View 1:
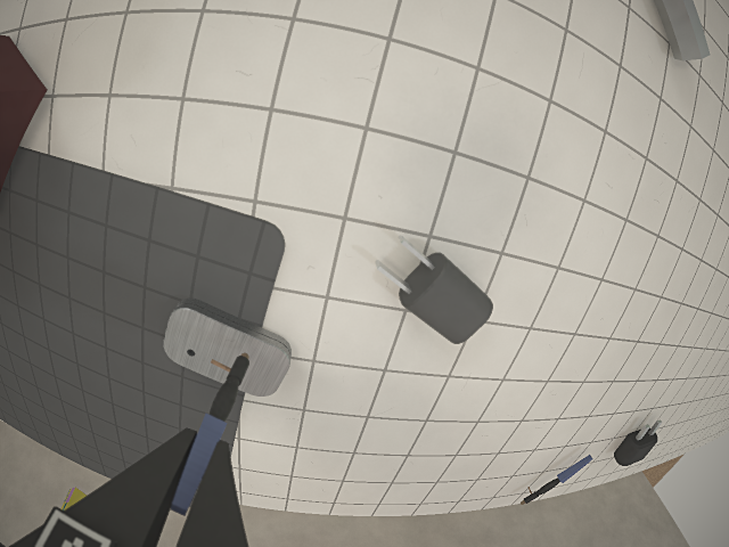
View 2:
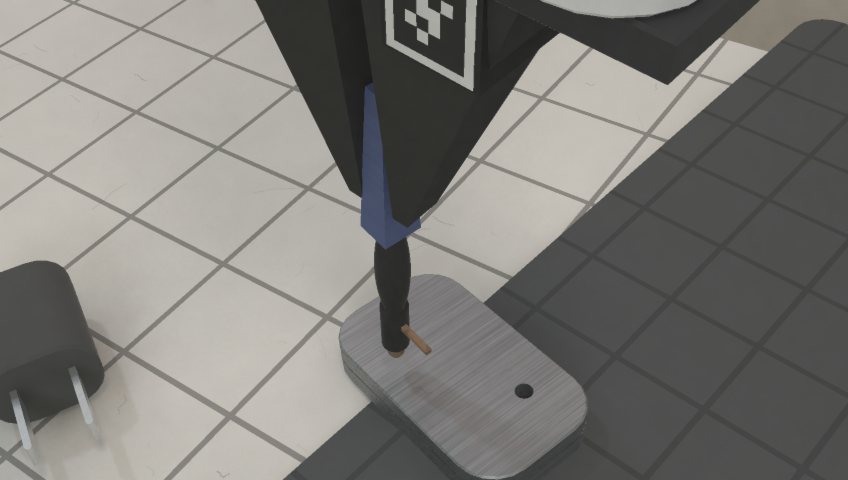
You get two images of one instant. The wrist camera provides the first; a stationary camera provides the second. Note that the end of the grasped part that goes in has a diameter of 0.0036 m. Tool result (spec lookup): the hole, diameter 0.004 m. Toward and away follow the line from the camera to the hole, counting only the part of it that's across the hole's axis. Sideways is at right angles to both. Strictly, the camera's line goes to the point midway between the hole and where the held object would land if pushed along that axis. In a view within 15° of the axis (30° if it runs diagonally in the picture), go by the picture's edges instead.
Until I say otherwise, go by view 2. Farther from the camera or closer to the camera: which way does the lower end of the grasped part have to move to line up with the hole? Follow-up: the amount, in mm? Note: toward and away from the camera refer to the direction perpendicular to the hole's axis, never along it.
7.6 mm closer

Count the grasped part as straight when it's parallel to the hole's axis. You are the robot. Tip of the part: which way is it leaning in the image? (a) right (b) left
b

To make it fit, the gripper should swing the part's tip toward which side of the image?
Right

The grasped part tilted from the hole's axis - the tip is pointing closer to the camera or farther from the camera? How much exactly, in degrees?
4.8 degrees farther

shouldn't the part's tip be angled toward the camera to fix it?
yes

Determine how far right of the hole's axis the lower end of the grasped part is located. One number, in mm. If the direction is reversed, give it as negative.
-26.7

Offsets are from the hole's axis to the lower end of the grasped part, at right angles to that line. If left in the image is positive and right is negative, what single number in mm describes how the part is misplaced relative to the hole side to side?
+26.7 mm

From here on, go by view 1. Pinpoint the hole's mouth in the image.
x=190, y=352

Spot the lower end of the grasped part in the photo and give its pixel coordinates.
x=245, y=355

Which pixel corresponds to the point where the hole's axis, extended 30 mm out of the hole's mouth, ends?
x=168, y=400

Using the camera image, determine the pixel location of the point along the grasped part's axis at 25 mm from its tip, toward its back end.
x=227, y=394

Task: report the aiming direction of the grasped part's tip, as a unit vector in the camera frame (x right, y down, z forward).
[-0.01, -0.37, 0.93]

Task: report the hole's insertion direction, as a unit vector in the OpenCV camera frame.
[-0.09, -0.42, 0.90]

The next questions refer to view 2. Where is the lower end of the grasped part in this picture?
x=396, y=353

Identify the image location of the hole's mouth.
x=524, y=391

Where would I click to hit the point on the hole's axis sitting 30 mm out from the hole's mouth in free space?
x=526, y=294

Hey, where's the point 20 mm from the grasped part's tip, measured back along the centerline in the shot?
x=393, y=295

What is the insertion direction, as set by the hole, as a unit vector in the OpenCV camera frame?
[0.06, 0.72, 0.69]

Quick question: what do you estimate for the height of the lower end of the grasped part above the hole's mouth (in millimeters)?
5.2

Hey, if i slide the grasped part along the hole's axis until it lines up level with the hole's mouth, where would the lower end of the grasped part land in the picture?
x=398, y=368

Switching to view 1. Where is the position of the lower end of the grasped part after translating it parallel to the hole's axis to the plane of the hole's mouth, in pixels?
x=248, y=347
